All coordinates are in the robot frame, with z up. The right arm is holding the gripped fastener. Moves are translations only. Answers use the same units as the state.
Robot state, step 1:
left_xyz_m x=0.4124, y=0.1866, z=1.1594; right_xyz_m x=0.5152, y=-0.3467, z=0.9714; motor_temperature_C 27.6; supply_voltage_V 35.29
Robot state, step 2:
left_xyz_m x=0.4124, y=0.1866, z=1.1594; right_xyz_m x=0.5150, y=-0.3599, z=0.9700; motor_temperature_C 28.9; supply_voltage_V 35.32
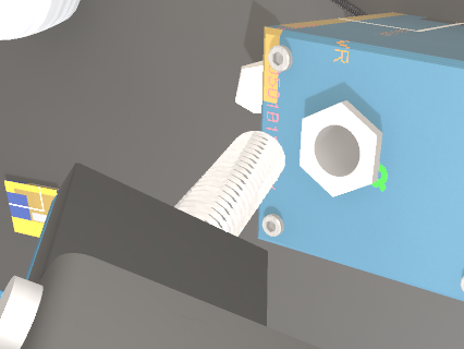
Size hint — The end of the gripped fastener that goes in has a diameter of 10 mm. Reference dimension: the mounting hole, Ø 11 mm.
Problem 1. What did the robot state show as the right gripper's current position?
x=0.5150, y=-0.3599, z=0.9700
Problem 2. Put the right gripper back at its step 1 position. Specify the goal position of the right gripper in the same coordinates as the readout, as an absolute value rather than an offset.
x=0.5152, y=-0.3467, z=0.9714
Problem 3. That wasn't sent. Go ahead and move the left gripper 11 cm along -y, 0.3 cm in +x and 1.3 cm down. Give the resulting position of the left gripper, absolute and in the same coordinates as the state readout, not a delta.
x=0.4154, y=0.0766, z=1.1464
